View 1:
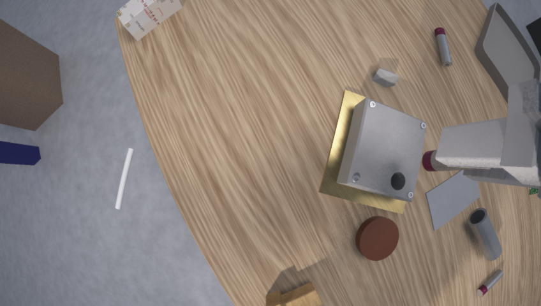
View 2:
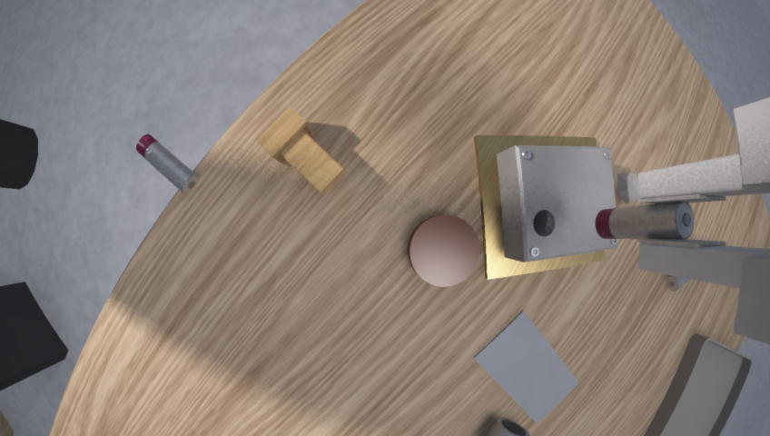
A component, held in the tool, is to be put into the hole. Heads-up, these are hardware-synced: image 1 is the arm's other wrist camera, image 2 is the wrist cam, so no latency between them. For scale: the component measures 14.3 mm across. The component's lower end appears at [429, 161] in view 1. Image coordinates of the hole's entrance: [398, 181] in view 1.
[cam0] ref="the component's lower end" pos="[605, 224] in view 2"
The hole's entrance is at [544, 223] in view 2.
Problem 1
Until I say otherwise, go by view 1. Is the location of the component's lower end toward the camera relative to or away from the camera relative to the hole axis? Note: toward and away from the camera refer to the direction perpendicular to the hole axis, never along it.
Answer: away
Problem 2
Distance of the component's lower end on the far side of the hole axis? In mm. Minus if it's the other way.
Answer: 6
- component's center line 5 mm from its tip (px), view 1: [433, 160]
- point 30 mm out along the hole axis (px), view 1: [419, 182]
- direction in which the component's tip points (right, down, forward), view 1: [0.01, 0.08, 1.00]
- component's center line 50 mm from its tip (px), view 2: [685, 219]
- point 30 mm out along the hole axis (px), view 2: [575, 223]
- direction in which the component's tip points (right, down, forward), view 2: [-0.08, 0.04, 1.00]
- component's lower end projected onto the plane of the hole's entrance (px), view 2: [566, 223]
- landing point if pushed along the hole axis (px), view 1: [403, 163]
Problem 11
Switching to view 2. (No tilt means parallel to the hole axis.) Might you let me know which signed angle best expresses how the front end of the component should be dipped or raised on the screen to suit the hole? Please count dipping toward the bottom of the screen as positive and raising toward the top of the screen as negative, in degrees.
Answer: -2°
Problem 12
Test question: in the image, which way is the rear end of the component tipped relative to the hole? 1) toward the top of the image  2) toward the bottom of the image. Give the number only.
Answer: 1
